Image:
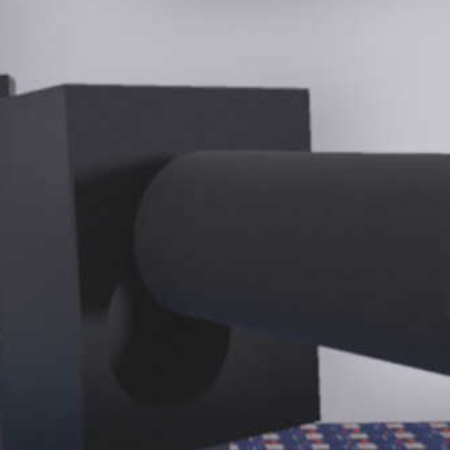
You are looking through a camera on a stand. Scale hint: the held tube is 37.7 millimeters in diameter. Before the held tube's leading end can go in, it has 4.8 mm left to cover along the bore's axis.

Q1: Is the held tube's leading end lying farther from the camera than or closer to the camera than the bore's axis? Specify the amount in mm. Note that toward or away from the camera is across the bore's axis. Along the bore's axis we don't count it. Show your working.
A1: Leading end at (201, 233), bore at (171, 330)
Gap along the axis ≈ 4.8 mm
Pushed straight in, it lands at (186, 234)
Its miss has a component of 10.5 px farther from the camera
Scale that way ≈ 3.23 px/mm
Offset = 10.5 / 3.23 = 3.3 mm
Answer: farther, 3.3 mm
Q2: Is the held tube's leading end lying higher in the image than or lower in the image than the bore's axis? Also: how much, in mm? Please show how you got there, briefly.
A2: Leading end at (201, 233), bore at (171, 330)
Gap along the axis ≈ 4.8 mm
Pushed straight in, it lands at (186, 234)
Its miss has a component of 96.6 px up in the image
Scale that way ≈ 4.31 px/mm
Offset = 96.6 / 4.31 = 22.4 mm
Answer: higher, 22.4 mm
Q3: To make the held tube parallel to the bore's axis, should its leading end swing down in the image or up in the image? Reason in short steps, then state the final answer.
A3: Leading end at (201, 233)
50 mm back along its center line: (382, 255)
If it were straight, that would be at (394, 230)
The difference has a component of 25.8 px down in the image
At about 5.44 px/mm, that's 25.8 / 5.44 = 4.7 mm
Its tail end leans asin(4.7 / 50) = 5° that way, so its leading end points up in the image
Answer: down
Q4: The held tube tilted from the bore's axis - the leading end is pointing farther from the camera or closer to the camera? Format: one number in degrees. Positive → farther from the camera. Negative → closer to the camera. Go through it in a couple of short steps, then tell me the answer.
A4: If it were straight, the held tube would be seen about 44° from end-on
It's seen about 41° from end-on
Its tail end leans 44 - 41 = 3° closer to the camera, so its leading end points farther from the camera
Answer: 3
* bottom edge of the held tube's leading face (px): (192, 315)
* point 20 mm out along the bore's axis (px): (235, 337)
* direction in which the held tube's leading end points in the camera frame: [-0.46, -0.12, 0.88]
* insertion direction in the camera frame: [-0.51, -0.03, 0.86]
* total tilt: 6°
